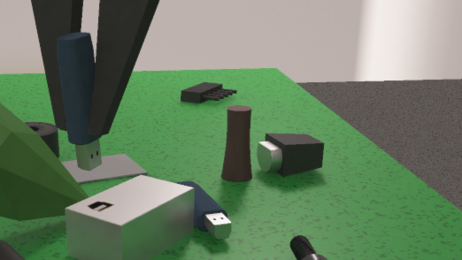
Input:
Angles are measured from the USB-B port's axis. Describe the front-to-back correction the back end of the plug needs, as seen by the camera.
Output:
Leaning away from the camera

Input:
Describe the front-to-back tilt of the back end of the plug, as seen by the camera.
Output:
Leaning toward the camera

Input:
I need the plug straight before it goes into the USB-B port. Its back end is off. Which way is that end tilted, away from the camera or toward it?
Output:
Toward the camera.

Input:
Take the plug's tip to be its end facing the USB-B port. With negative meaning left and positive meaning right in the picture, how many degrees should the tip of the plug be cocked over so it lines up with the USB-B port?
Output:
-3.7°

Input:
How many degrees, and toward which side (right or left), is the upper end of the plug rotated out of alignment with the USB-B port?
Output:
3.7° to the left

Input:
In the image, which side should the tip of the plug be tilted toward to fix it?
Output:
Left

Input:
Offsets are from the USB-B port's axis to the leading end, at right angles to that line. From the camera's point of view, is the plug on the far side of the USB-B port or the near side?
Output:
The far side

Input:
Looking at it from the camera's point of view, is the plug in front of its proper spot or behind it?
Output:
behind

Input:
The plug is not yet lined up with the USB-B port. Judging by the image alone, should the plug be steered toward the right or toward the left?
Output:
Toward the right
